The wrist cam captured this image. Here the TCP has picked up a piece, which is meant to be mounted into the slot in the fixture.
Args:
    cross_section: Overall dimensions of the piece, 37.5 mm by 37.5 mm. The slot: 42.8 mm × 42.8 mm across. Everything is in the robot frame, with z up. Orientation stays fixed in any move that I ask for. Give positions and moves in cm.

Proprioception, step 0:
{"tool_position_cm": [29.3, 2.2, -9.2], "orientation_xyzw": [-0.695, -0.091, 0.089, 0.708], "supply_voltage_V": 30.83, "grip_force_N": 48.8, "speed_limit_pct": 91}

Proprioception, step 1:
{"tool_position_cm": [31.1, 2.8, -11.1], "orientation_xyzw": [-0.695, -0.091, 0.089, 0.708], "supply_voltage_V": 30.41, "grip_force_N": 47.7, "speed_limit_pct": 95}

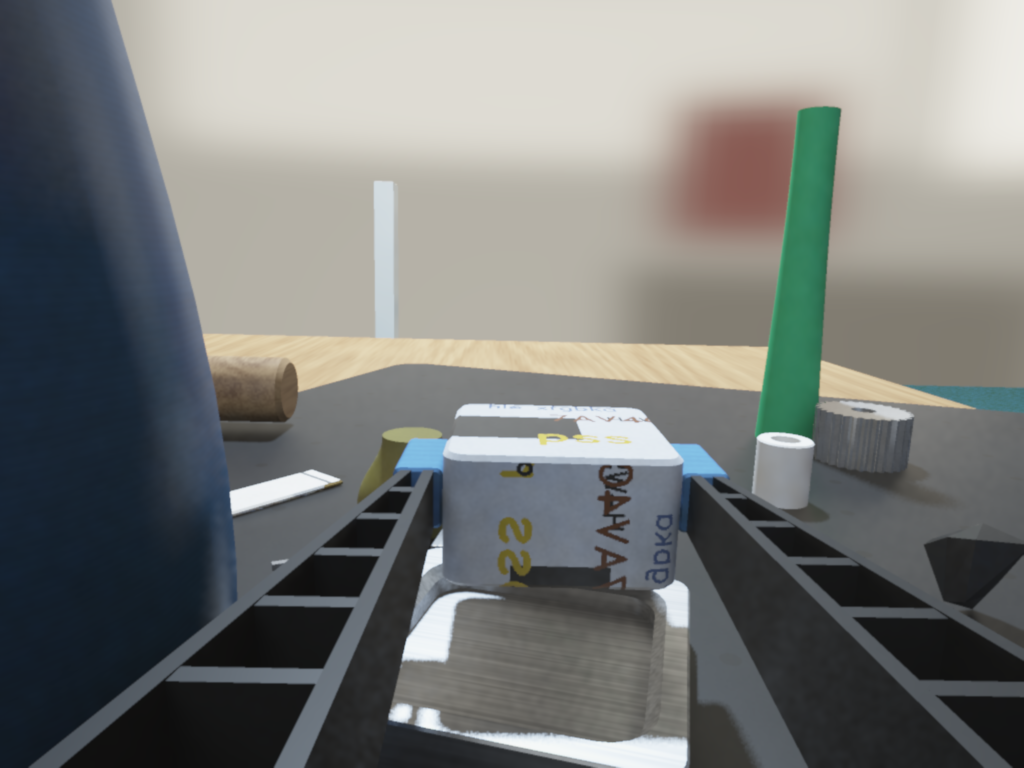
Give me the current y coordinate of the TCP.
2.8 cm

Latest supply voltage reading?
30.41 V

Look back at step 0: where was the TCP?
[29.3, 2.2, -9.2]
